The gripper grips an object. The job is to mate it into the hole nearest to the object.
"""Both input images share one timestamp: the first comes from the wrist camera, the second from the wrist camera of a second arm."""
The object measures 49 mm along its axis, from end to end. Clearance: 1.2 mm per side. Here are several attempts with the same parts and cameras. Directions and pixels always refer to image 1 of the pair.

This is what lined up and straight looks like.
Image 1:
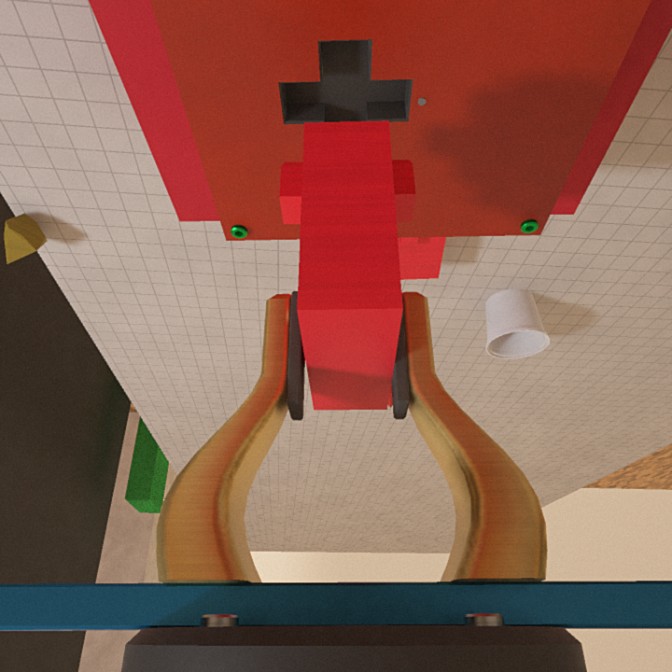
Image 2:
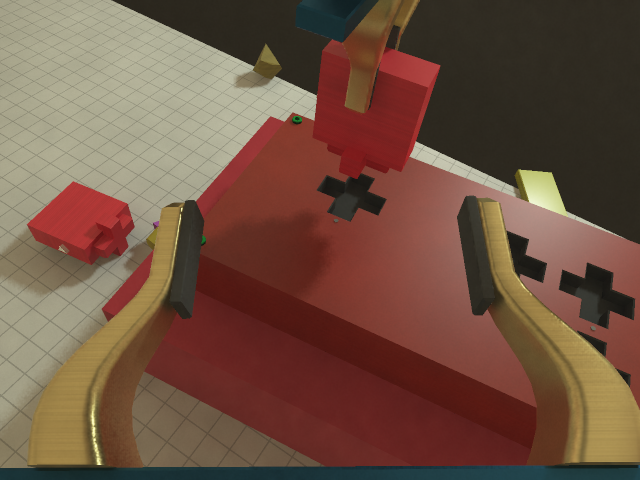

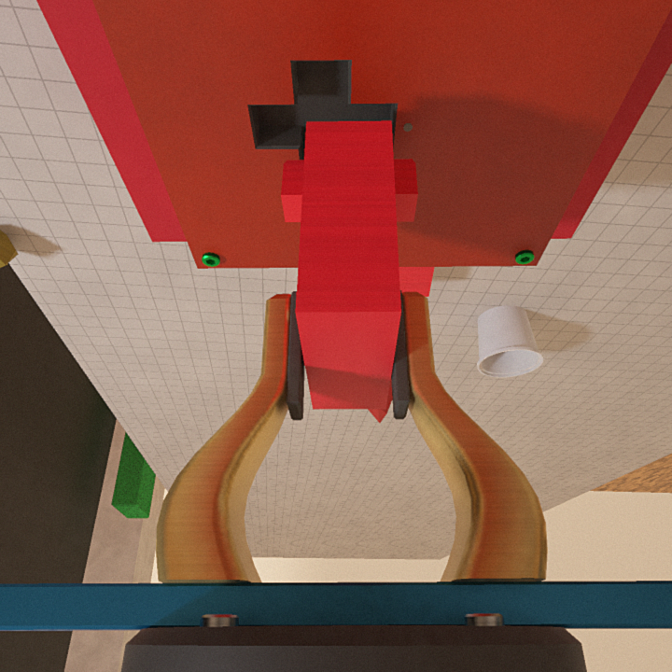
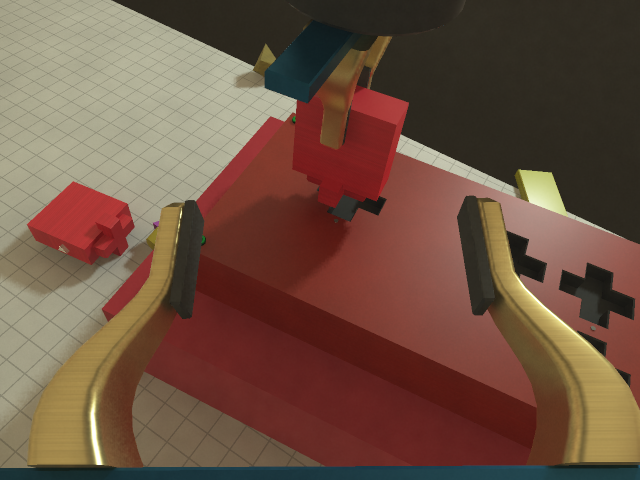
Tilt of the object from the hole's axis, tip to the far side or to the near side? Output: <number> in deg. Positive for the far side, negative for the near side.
-1

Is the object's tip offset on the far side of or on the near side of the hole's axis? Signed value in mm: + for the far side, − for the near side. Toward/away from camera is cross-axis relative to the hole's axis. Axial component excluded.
5.8
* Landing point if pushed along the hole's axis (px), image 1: (348, 147)
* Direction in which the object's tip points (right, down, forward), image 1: [0.01, -0.88, 0.48]

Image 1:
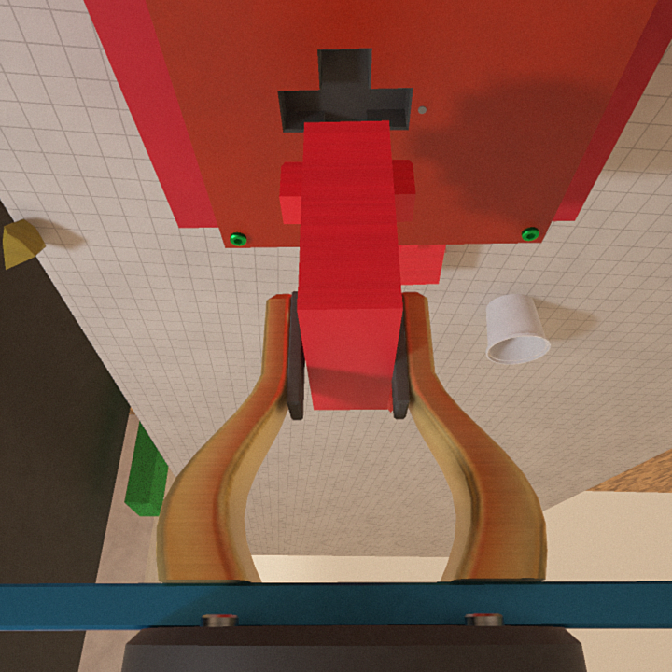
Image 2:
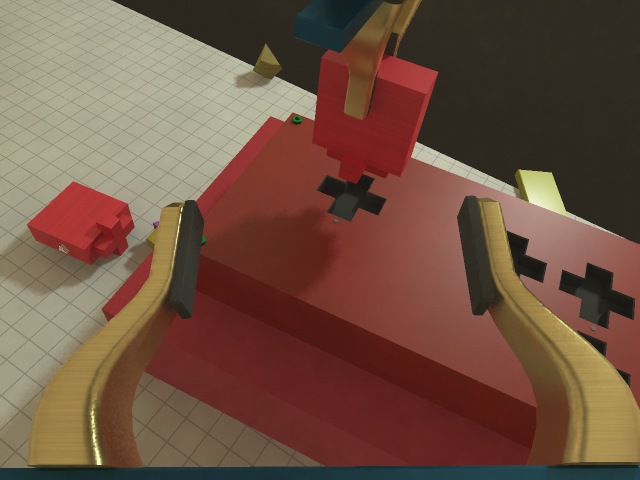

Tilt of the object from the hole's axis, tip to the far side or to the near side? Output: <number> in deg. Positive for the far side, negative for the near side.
0

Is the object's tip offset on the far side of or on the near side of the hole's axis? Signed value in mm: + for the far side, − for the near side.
-0.2
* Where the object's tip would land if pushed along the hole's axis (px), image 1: (345, 110)
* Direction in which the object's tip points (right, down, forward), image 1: [0.00, -0.87, 0.49]

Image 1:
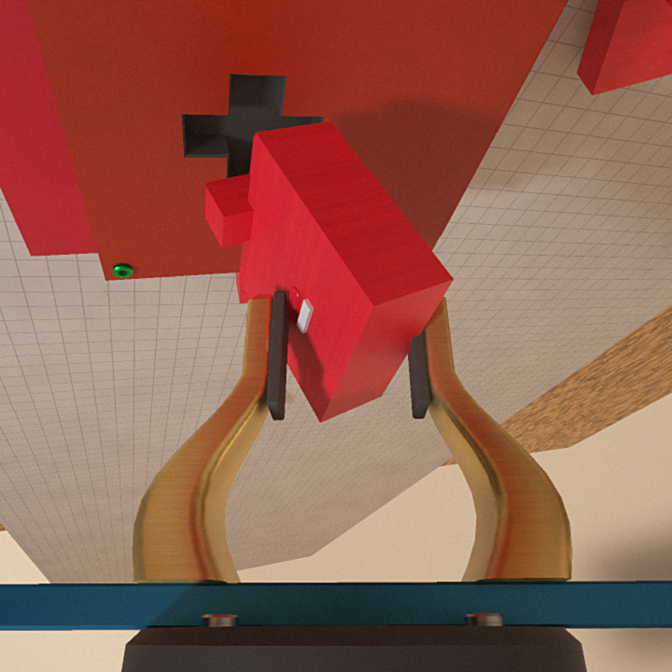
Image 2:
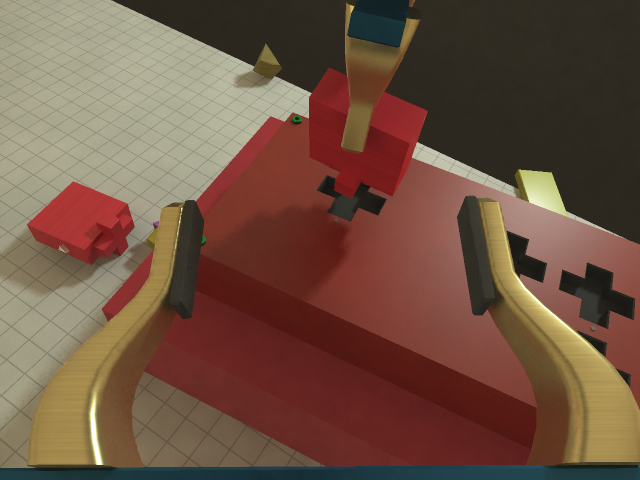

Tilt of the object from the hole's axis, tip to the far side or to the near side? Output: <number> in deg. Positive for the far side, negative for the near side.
-2

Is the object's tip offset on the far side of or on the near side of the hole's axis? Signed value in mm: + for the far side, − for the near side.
-0.1
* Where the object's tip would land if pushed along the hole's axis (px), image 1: (254, 136)
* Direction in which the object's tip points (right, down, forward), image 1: [-0.48, -0.78, 0.40]

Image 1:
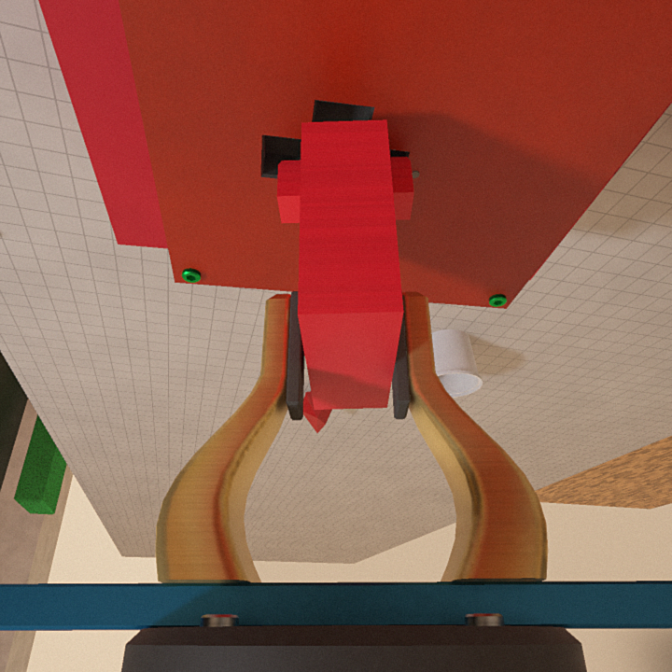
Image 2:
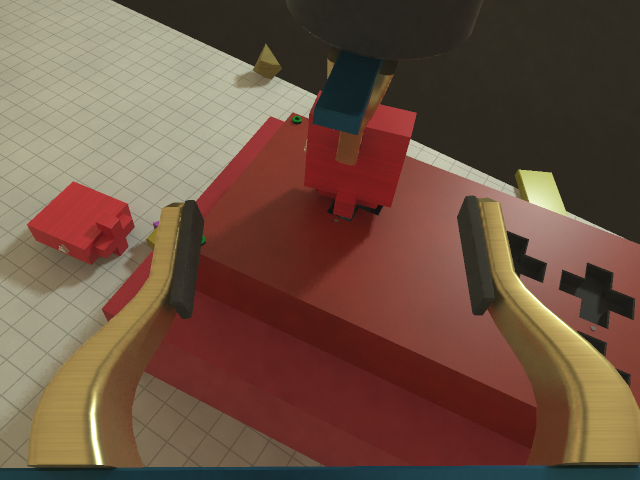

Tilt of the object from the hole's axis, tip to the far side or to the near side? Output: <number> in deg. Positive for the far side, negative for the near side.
-1

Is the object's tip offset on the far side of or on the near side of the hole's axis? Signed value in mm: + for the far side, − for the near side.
1.0
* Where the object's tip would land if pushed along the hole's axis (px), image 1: (344, 168)
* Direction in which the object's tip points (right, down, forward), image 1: [-0.02, -0.88, 0.47]

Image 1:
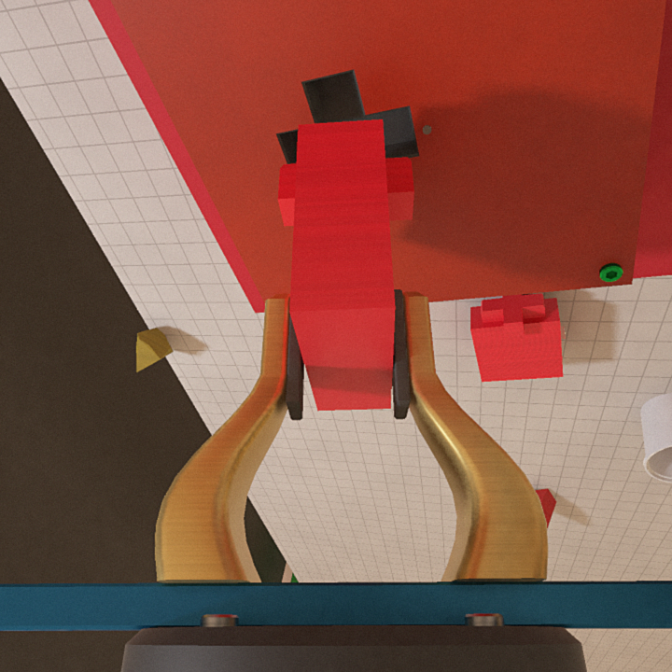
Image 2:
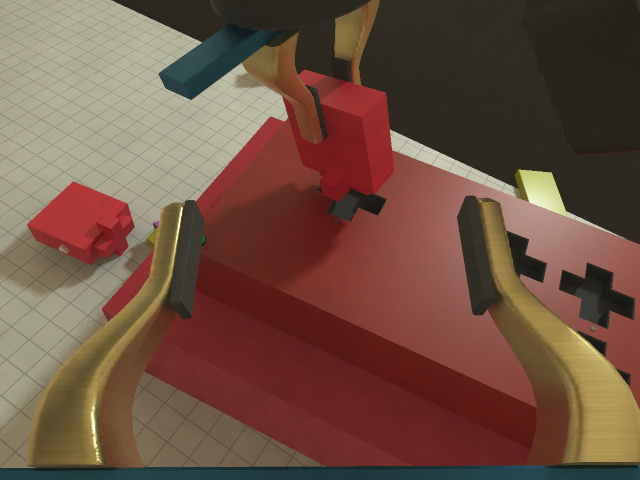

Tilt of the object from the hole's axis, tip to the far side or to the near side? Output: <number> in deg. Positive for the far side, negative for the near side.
-10

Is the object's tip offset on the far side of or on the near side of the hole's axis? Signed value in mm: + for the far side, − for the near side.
1.8
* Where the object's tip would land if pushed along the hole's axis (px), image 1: (352, 153)
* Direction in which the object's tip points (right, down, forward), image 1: [0.00, -0.87, 0.49]
